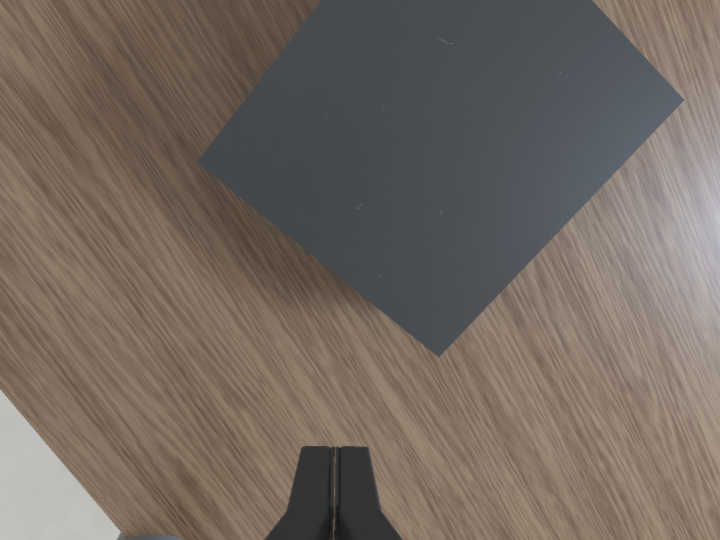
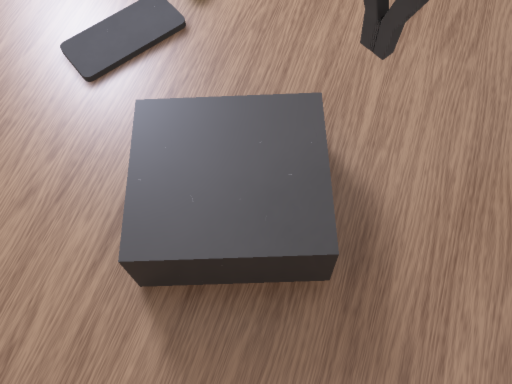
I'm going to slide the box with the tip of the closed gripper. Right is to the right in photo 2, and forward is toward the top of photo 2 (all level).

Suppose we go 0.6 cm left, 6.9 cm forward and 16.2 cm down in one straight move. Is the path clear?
Yes
